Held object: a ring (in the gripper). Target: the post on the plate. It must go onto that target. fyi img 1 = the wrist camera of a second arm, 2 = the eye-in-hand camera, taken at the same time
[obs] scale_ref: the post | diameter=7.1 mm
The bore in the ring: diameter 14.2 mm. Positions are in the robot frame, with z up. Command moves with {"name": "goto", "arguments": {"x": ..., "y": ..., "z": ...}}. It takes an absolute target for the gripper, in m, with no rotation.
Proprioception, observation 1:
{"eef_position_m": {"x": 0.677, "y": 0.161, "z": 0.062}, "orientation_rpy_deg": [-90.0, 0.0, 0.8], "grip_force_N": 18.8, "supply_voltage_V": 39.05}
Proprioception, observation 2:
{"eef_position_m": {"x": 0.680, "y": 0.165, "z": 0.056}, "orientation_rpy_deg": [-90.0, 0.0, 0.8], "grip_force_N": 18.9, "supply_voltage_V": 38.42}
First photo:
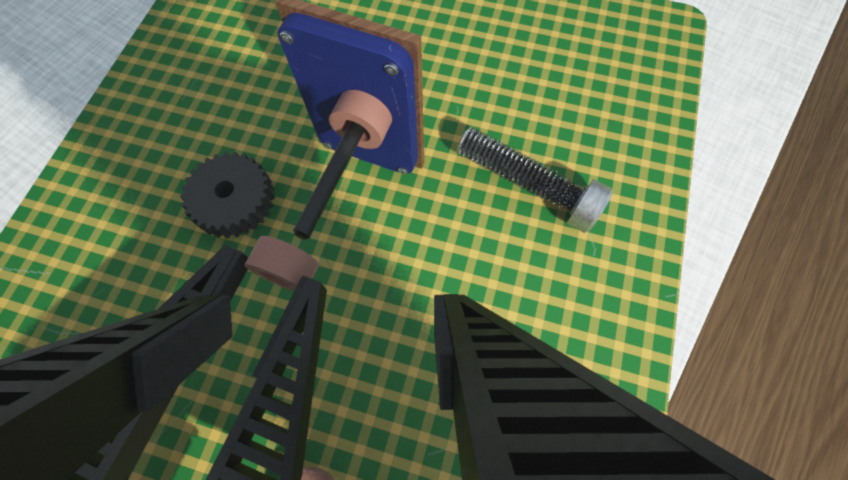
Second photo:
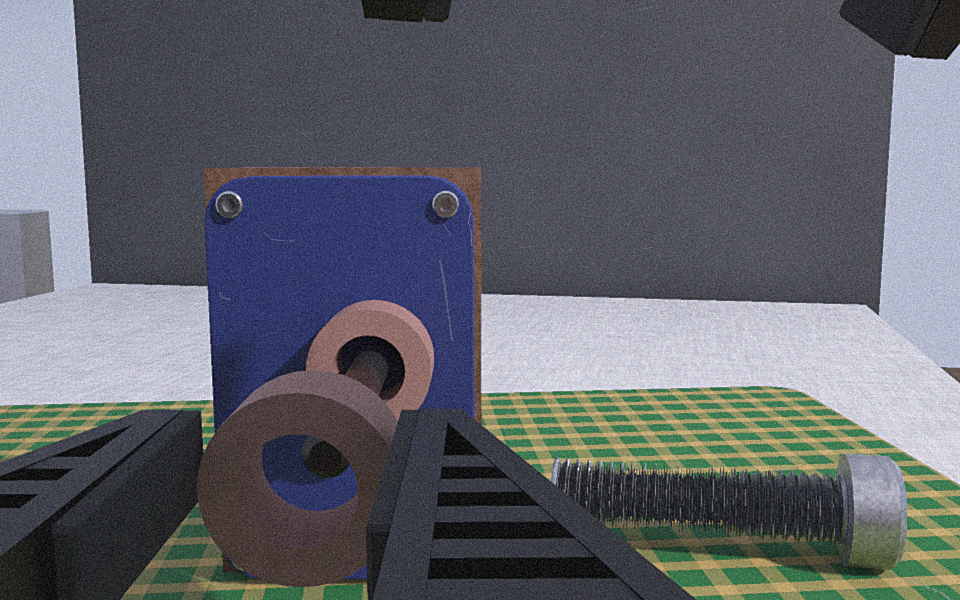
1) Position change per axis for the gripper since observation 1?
{"x": 0.003, "y": 0.004, "z": -0.006}
